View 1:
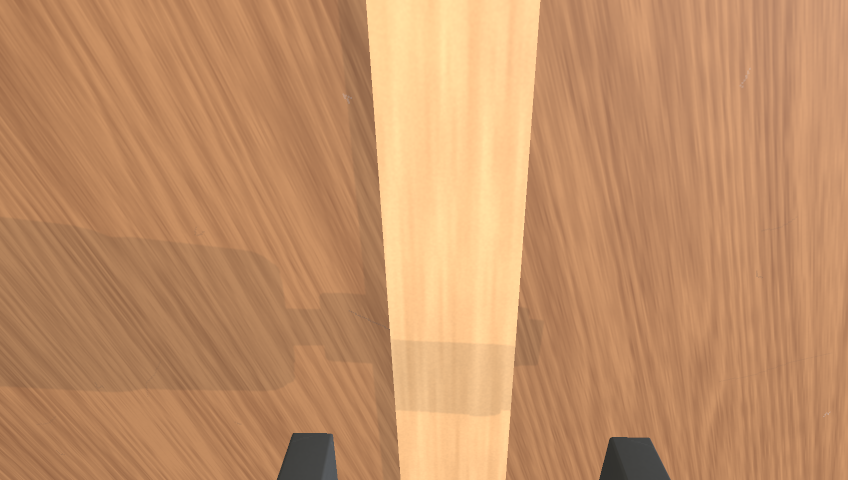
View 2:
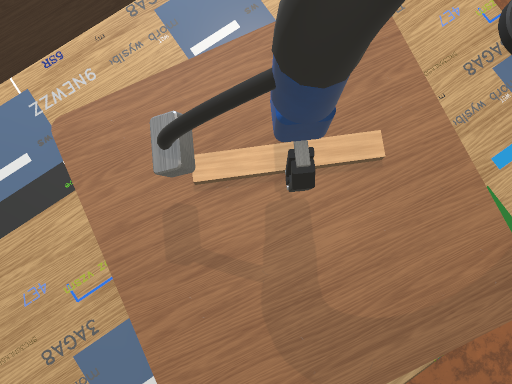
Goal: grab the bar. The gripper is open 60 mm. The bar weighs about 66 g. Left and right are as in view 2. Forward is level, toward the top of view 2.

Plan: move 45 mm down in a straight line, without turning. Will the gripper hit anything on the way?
Yes
